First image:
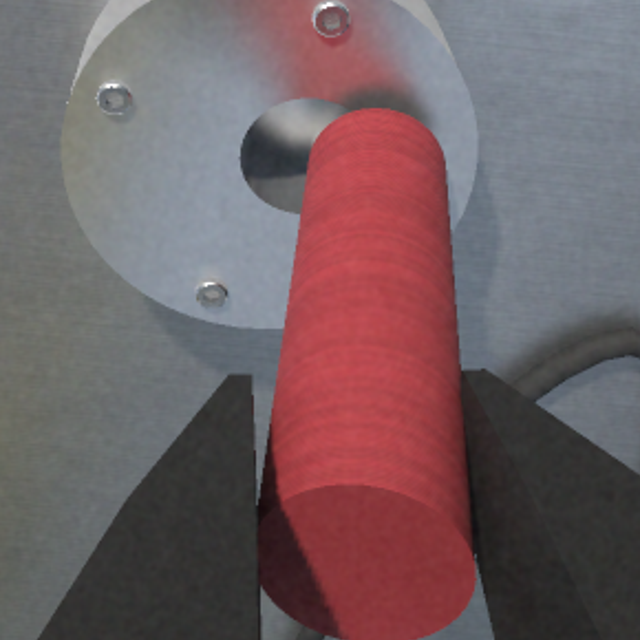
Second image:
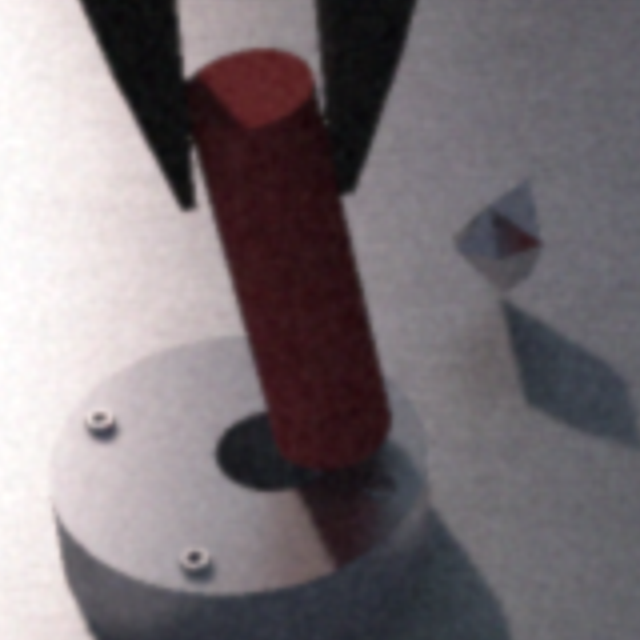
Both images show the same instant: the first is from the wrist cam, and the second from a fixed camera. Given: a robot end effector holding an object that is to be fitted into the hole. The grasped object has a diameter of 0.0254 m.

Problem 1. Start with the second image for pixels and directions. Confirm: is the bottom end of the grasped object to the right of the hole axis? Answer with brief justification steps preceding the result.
Leading end at [333, 427], hole at [275, 450]
Gap along the axis ≈ 4.7 mm
Pushed straight in, it lands at [334, 443]
Its miss has a component of 59.7 px right
Scale that way ≈ 4.71 px/mm
Offset = 59.7 / 4.71 = 12.7 mm
So: yes

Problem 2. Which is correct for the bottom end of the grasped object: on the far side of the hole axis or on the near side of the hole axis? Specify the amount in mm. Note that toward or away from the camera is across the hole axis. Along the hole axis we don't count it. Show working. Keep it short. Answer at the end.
The second image: leading end at [333, 427], hole at [275, 450]
The first image: leading end at [376, 168], hole at [306, 157]
Let g be the gap along the axis, d the offset away from the second image's camera, and s the offset to the right in the second image
s ≈ 12.7 mm
In the second image it looks 3.9 mm out along the axis: 0.73 g + 0.68 d - 0.01 s = 3.9
In the first image it looks 3.6 mm out along the axis: 0.5 g - 0.85 d + 0.15 s = 3.6
Solving: g = 4.8 mm, d = 0.8 mm
So: 0.8 mm to the far side
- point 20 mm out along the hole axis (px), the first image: [314, 214]
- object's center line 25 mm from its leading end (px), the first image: [373, 244]
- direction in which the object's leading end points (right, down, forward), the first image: [0.18, -0.42, 0.89]
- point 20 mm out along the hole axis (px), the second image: [269, 380]
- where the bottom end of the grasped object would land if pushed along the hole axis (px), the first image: [373, 155]
